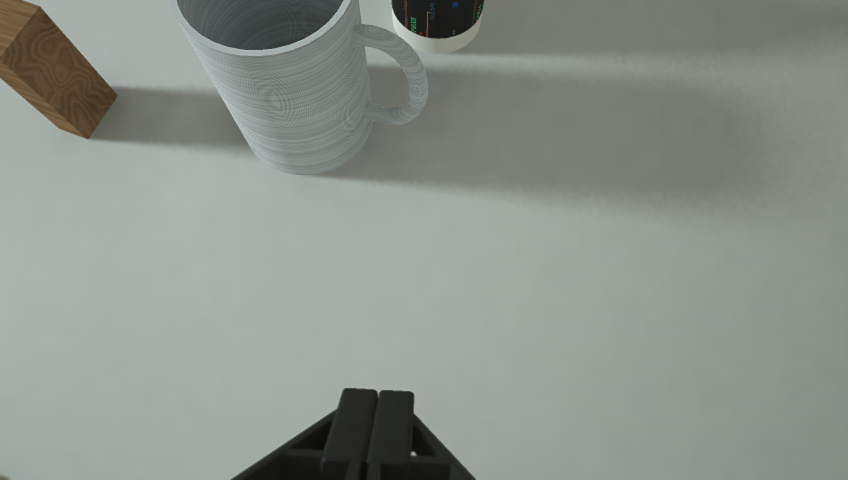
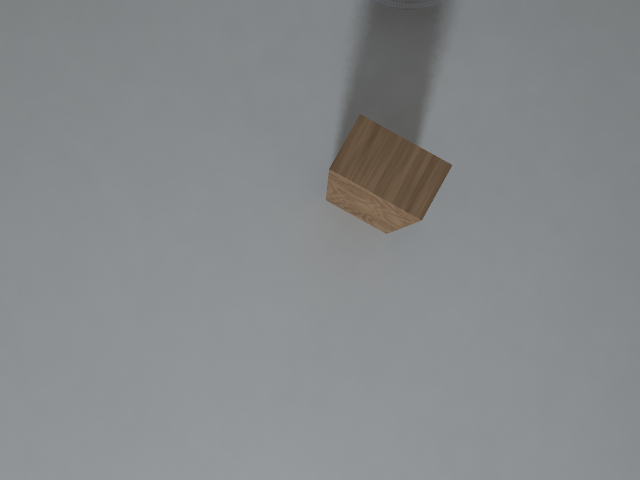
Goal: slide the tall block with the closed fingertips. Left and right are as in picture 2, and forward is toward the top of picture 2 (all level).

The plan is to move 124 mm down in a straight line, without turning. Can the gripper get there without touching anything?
Yes.
